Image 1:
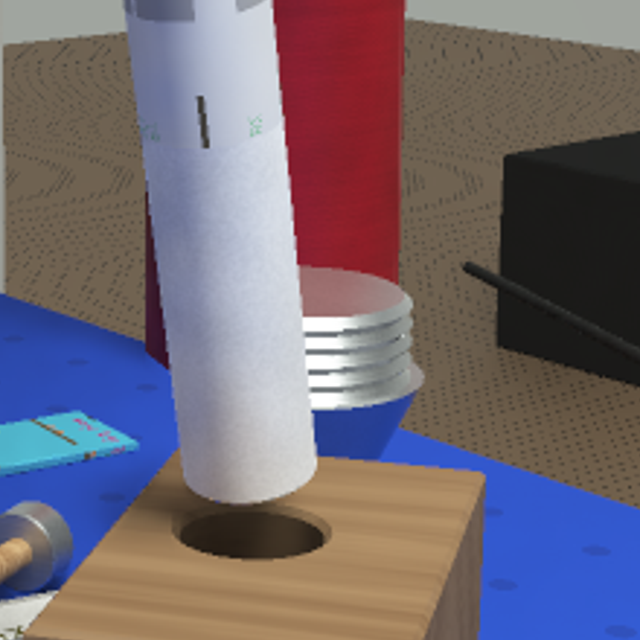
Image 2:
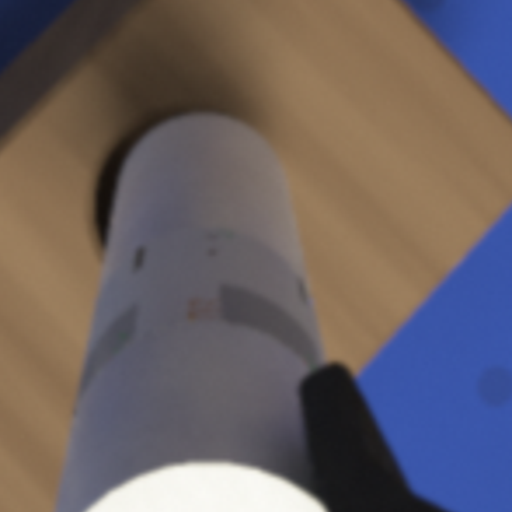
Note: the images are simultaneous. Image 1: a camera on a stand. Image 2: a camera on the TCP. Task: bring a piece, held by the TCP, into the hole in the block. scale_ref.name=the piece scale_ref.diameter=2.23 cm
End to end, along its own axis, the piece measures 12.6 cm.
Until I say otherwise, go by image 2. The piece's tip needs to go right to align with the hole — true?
No
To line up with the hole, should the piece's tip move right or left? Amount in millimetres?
Left, 0.8 mm
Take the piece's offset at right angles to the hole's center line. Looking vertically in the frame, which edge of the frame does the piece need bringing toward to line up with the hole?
The bottom edge
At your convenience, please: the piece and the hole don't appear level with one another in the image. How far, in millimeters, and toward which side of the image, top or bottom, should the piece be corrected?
Toward the bottom, 1.9 mm
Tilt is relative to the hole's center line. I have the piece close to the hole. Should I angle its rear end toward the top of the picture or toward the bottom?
Top
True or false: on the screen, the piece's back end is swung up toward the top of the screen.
False
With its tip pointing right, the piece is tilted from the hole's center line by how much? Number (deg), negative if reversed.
+11
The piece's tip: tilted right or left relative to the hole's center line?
Right
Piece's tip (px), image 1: (250, 472)
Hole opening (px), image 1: (252, 529)
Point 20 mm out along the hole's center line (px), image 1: (254, 415)
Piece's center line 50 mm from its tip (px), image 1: (219, 198)
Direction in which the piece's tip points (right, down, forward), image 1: [0.12, 0.91, 0.40]
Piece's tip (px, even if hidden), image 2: (203, 198)
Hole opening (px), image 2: (183, 205)
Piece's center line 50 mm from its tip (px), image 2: (204, 305)
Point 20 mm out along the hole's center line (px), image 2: (214, 224)
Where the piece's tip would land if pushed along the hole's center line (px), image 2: (189, 190)
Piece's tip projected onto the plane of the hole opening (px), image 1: (249, 525)
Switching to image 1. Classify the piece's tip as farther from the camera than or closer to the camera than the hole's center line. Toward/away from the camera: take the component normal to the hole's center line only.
Farther
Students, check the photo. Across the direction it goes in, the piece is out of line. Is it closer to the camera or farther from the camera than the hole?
Farther
